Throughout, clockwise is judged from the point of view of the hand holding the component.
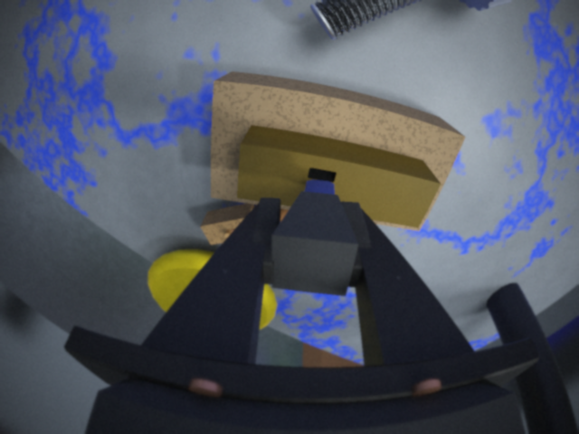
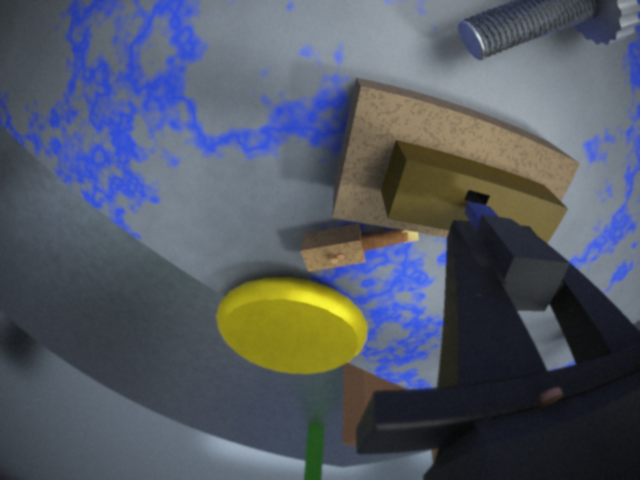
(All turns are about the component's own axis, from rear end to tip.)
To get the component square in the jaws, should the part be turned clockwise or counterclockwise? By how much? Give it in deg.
0°
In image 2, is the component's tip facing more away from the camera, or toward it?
Away
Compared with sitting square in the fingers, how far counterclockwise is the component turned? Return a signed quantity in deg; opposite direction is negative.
0
